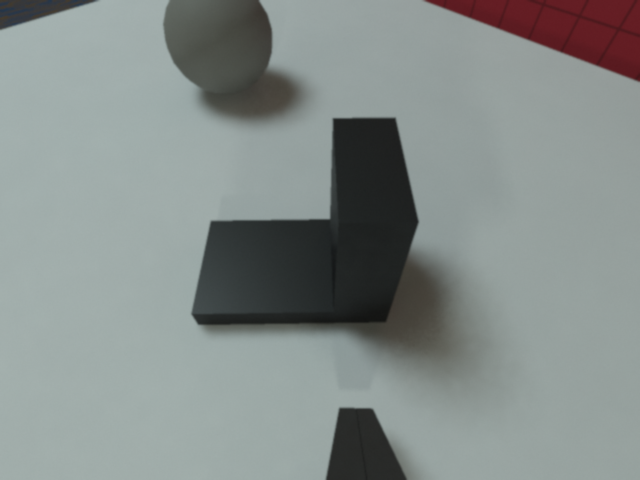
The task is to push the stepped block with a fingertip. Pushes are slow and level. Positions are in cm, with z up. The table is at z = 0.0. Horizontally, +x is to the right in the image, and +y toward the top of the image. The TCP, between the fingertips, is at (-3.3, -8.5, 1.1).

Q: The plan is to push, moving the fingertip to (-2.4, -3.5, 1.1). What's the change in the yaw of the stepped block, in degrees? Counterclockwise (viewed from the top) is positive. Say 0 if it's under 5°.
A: 13
